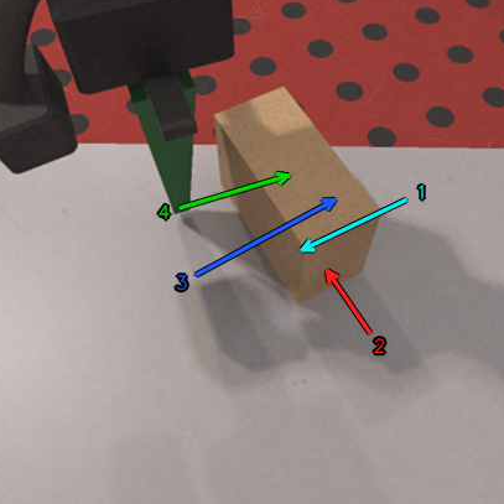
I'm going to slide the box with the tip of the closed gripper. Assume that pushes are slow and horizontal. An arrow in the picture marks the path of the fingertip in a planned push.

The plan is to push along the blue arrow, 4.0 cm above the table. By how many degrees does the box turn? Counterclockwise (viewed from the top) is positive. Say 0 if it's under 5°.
40
